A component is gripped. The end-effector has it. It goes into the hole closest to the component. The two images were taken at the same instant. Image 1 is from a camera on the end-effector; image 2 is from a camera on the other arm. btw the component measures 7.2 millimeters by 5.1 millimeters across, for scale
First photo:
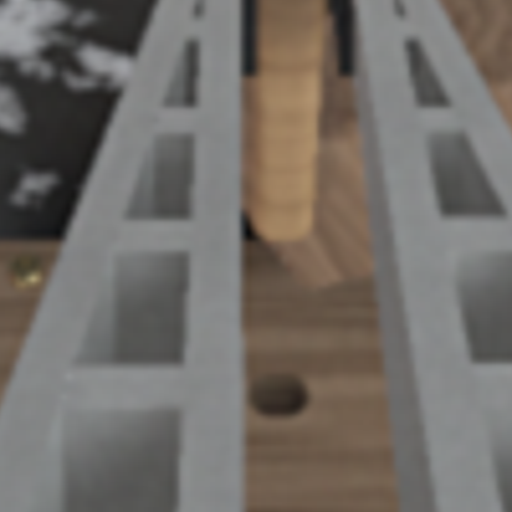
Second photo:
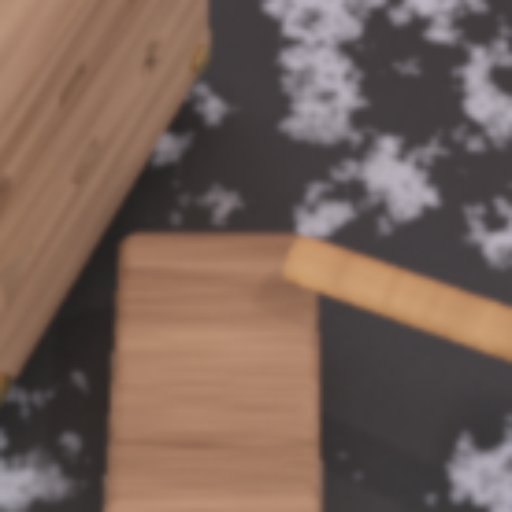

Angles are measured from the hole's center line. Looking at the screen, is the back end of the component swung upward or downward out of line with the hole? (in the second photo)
upward
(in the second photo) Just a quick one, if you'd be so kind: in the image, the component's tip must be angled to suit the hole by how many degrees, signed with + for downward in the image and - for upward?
-3°
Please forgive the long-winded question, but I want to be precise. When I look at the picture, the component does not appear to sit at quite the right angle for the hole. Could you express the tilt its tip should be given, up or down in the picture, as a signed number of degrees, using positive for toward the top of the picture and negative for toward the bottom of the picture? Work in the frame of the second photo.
+3°
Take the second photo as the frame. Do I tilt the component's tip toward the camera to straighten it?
Yes.
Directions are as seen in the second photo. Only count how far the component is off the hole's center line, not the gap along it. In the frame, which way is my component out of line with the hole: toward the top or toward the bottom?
bottom
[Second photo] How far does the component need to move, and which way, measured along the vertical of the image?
1.4 mm toward the top
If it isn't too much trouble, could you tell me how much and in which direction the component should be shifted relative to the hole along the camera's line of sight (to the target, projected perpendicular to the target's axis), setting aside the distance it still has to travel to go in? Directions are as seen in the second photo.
2.7 mm toward the camera
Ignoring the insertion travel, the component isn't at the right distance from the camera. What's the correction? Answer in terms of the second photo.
Bring it closer to the camera.
